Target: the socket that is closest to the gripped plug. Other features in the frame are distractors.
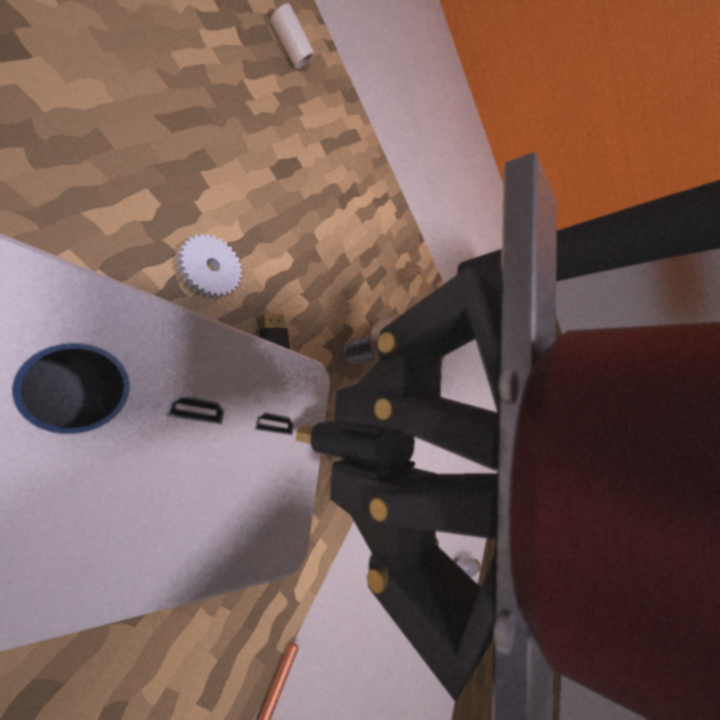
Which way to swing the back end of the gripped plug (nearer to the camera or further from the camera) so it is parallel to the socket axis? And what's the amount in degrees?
1° further
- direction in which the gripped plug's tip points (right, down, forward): [-0.77, 0.01, 0.64]
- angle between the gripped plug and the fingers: 0°
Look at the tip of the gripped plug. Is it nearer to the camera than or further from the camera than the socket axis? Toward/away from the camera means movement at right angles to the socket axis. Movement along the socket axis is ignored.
further
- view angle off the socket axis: 38°
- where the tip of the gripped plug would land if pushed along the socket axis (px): (290, 430)
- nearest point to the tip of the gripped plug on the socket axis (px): (298, 424)
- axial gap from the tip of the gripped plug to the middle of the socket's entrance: 11 mm
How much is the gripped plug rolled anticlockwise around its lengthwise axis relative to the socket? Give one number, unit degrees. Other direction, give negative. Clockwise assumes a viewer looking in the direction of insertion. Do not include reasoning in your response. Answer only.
+11
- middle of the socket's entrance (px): (276, 423)
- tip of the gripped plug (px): (312, 431)
